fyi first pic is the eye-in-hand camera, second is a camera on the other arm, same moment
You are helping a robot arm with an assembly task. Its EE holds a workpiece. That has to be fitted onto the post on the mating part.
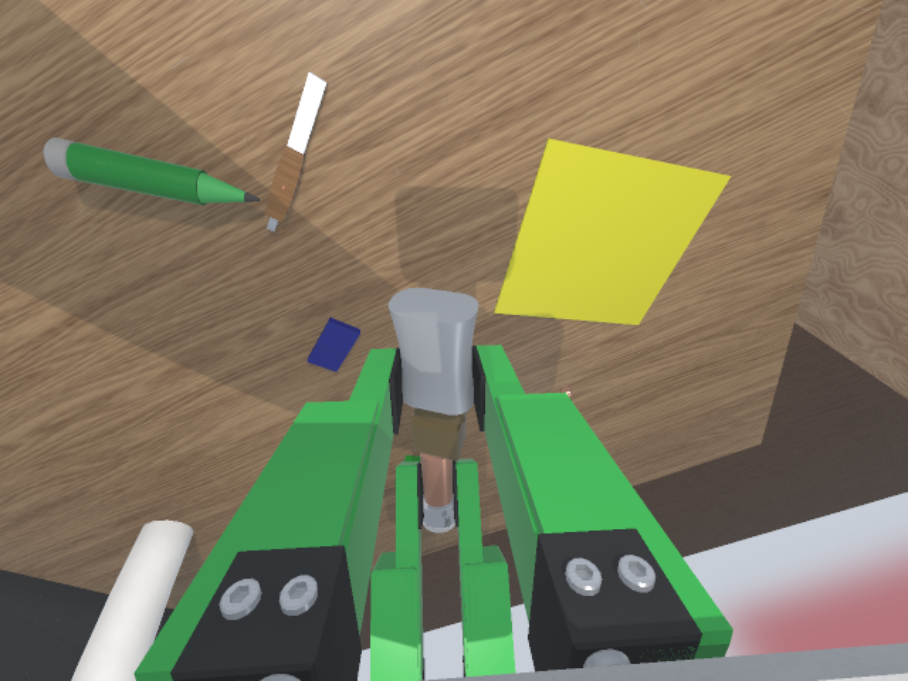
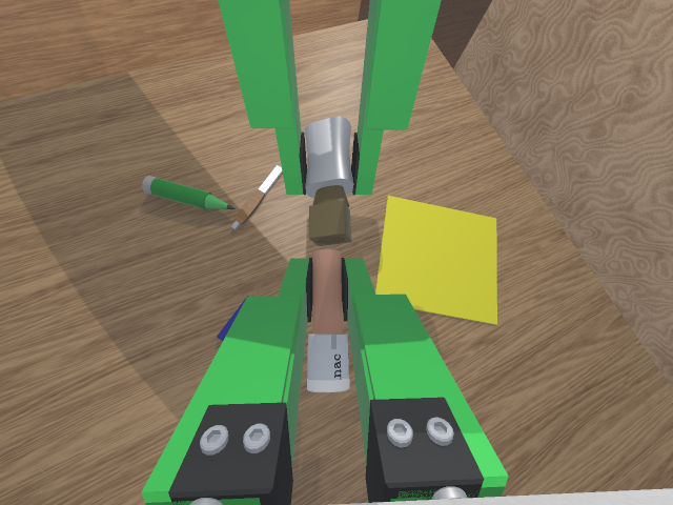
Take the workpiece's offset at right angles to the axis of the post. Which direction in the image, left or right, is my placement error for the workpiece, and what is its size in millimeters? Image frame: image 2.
Right, 2.5 mm

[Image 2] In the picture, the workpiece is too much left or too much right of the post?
Too much right
